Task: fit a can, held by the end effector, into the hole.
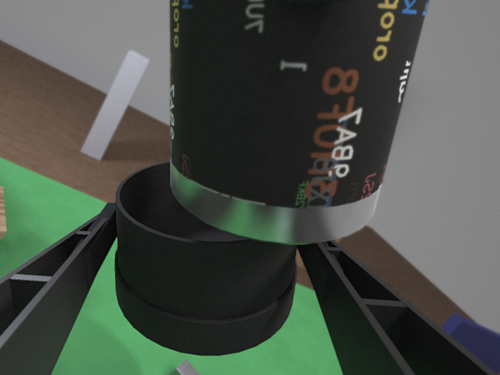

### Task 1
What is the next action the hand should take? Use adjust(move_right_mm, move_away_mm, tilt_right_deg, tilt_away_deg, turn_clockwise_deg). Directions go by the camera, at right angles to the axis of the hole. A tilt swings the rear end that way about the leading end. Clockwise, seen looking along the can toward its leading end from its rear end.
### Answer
adjust(-20.9, 12.7, 0, 3, 0)
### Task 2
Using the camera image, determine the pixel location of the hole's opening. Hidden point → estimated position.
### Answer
[208, 190]
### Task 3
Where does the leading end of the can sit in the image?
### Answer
[266, 186]
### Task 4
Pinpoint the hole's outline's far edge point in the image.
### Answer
[216, 160]
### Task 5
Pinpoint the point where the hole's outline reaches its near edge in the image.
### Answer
[195, 240]
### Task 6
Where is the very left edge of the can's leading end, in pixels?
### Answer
[178, 178]
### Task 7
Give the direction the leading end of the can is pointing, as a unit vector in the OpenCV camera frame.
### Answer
[-0.03, 0.93, 0.36]
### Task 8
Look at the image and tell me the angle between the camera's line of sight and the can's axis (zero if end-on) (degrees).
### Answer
63°
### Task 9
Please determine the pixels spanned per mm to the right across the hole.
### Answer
2.5
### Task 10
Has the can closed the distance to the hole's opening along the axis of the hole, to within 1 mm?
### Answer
No
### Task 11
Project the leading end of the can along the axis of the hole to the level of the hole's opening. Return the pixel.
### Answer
[263, 211]
